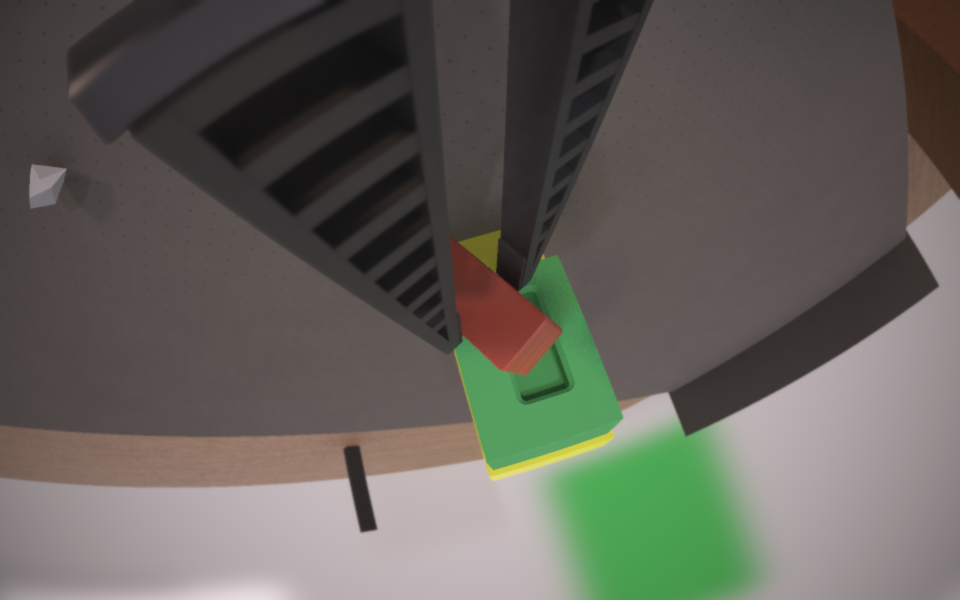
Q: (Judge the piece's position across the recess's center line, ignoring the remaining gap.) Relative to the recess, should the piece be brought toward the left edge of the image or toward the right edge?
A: It should be brought toward the right edge.
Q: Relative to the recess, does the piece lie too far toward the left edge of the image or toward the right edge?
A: It lies too far toward the left edge.
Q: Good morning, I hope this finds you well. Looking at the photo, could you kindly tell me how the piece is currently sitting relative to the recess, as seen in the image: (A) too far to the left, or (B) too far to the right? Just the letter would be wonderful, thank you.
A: A
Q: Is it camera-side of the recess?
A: Yes.
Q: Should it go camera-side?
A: No.
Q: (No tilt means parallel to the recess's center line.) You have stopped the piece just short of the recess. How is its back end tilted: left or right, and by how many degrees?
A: Left, 16°
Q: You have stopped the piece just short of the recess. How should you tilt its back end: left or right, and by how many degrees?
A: Right, 16°
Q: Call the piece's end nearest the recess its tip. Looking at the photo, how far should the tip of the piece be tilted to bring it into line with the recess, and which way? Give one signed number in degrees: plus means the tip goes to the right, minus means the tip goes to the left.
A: -16°
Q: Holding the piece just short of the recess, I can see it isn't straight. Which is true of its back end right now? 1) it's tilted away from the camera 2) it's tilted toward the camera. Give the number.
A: 2
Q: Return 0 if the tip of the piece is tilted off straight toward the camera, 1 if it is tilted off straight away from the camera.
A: 1
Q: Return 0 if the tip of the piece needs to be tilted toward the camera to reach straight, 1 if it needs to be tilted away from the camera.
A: 0
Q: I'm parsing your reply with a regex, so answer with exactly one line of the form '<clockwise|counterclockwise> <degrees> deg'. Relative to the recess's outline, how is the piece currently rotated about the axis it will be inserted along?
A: counterclockwise 28 deg
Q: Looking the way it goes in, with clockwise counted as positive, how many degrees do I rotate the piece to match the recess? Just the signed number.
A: +28
